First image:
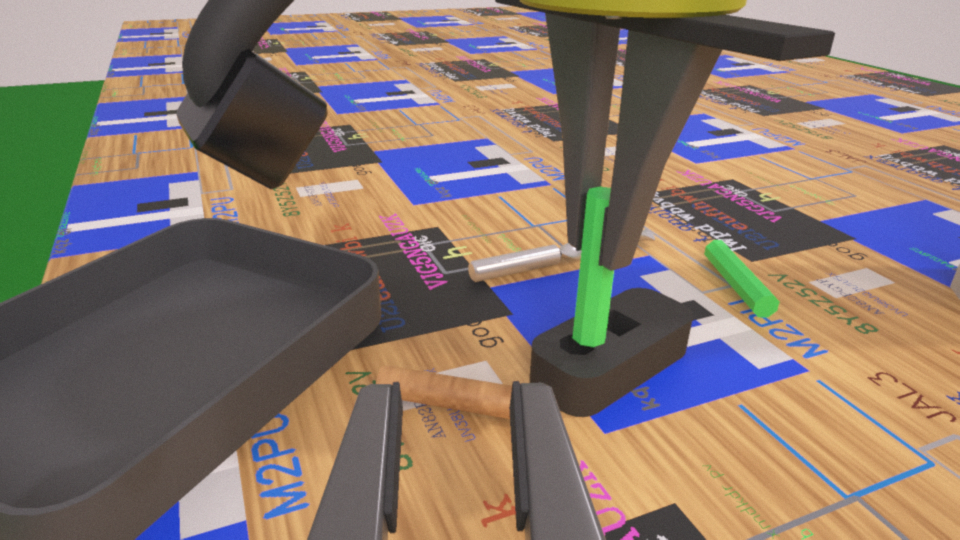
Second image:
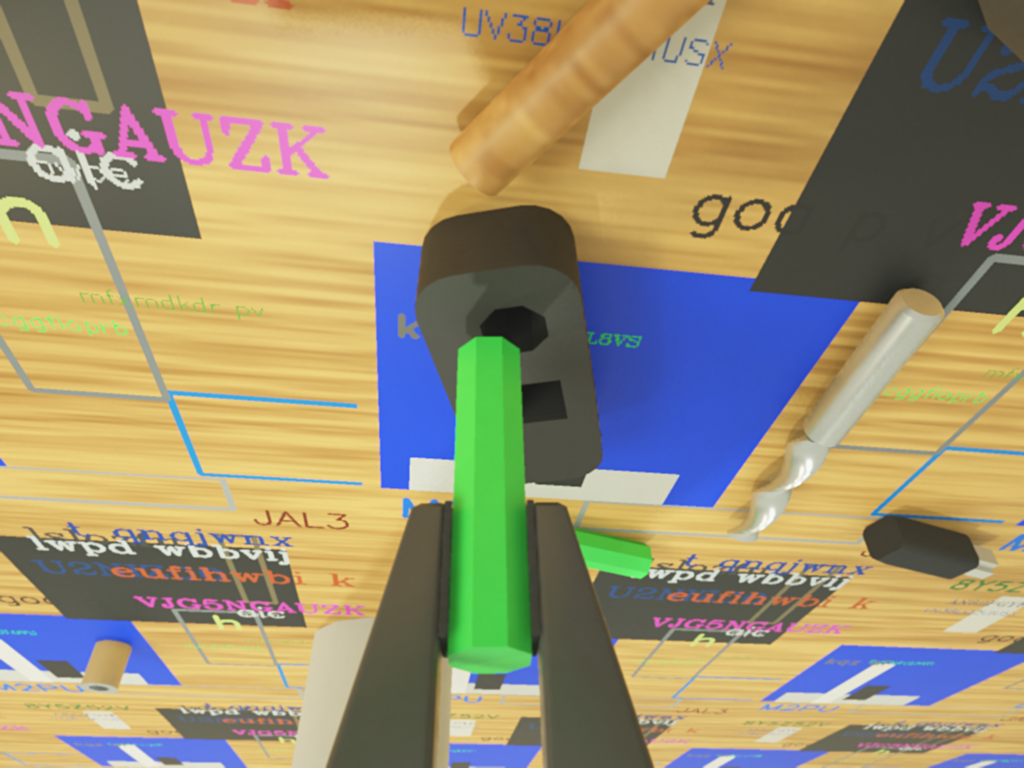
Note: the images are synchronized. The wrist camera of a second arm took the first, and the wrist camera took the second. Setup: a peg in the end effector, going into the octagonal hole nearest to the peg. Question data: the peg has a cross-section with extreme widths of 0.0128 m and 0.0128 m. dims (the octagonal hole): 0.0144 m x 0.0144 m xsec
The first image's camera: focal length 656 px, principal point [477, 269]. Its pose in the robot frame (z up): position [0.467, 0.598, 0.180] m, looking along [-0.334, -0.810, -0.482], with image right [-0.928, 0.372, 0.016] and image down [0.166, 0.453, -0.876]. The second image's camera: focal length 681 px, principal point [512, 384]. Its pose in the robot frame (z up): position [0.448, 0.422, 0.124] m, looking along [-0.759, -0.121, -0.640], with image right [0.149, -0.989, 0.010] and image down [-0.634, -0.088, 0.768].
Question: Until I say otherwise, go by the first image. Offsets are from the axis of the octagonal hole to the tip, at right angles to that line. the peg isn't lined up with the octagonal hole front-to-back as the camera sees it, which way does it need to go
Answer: back, away from the camera
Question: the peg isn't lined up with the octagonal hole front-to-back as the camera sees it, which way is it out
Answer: forward, toward the camera
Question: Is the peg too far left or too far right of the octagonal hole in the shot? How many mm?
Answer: Right, 5 mm
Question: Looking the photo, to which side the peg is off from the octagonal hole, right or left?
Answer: Right
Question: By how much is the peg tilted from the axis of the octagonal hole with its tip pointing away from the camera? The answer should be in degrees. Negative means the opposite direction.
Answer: -1
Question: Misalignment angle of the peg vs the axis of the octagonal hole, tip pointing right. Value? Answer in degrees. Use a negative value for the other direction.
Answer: 0
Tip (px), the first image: [589, 337]
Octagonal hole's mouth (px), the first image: [576, 344]
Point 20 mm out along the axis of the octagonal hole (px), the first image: [581, 304]
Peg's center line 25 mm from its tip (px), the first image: [595, 283]
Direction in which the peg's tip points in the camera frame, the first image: [-0.02, 0.88, 0.47]
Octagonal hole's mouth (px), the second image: [514, 330]
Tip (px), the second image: [489, 357]
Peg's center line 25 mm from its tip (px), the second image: [489, 455]
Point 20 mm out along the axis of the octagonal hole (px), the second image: [515, 402]
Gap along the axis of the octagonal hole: 7 mm
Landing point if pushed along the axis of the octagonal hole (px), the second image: [489, 335]
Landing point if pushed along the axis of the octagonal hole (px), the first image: [587, 350]
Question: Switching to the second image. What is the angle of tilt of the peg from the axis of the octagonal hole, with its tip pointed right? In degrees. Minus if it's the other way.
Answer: -1
